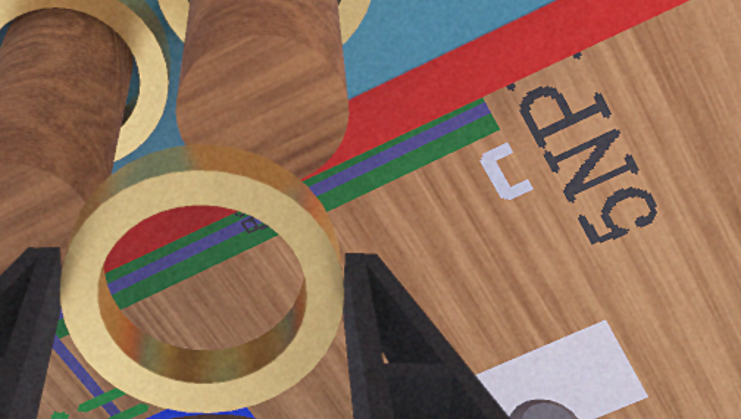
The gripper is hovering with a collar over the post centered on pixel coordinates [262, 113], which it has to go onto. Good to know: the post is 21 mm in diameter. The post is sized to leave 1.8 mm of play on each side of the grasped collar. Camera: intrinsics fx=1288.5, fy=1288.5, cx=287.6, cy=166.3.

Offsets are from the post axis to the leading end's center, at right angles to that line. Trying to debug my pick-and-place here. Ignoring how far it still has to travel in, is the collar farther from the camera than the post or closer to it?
Farther
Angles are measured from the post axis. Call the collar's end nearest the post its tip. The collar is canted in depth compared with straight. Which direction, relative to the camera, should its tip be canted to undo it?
Toward the camera
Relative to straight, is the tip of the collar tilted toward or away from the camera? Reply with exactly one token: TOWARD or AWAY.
AWAY
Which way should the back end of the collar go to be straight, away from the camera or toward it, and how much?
Away from the camera, 5 degrees.
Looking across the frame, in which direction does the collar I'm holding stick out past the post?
To the left.
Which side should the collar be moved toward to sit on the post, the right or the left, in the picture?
right
